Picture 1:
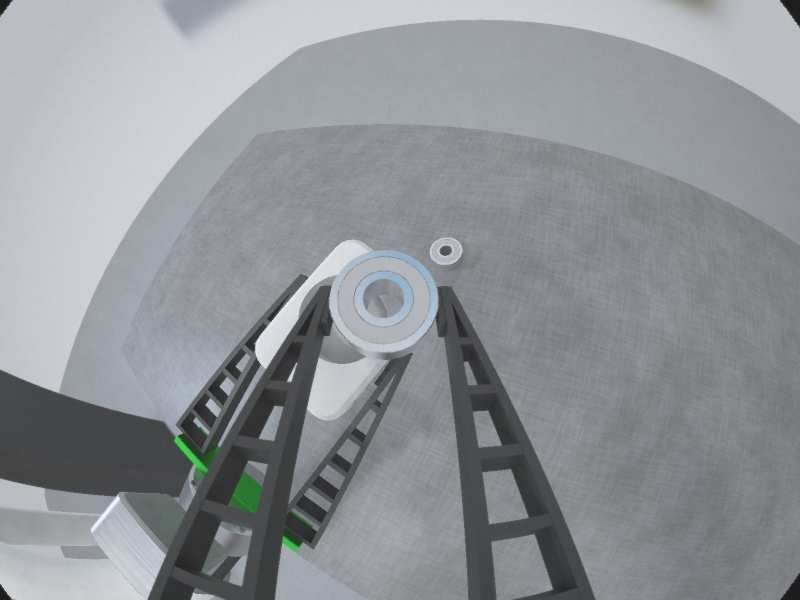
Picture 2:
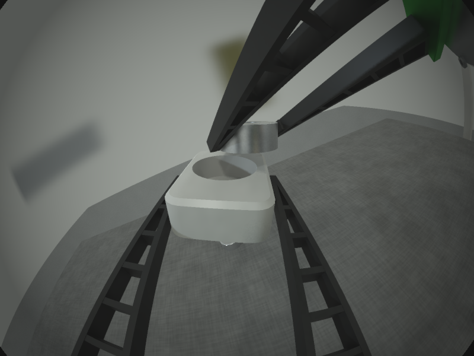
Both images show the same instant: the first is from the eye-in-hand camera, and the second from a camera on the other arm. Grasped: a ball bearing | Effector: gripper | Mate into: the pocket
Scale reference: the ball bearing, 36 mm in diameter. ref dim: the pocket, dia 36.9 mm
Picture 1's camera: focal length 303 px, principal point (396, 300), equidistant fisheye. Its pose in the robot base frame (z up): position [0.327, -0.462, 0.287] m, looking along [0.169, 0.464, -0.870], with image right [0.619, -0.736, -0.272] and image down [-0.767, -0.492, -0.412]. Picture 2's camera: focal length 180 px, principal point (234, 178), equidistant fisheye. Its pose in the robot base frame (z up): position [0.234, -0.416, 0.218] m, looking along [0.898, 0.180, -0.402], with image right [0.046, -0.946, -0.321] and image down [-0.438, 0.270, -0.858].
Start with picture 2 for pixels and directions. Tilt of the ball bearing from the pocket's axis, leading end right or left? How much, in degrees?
3.7° right
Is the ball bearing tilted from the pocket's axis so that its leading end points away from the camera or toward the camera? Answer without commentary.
toward
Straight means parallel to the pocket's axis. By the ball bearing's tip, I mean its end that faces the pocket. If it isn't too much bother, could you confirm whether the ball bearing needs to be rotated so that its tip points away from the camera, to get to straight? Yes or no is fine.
Yes
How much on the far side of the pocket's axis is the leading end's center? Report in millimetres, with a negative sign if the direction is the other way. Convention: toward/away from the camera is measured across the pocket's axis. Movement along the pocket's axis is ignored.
11.6
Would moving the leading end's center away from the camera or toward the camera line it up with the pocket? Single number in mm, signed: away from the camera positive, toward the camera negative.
-11.6
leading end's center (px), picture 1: (385, 311)
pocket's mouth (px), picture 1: (341, 318)
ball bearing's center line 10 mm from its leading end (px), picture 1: (384, 303)
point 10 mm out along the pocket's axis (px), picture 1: (336, 313)
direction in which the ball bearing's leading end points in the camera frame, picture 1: [0.01, 0.33, 0.94]
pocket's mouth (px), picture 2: (224, 165)
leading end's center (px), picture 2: (248, 147)
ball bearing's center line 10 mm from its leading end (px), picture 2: (247, 130)
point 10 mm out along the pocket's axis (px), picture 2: (224, 148)
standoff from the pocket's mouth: 7.9 mm
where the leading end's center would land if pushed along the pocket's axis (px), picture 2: (247, 159)
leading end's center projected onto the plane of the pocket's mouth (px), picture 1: (386, 315)
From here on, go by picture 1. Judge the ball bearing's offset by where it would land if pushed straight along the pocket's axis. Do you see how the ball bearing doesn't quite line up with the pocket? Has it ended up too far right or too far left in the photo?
It's ended up too far right.
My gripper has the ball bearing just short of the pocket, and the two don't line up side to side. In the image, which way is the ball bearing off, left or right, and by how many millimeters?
Right, 18.0 mm
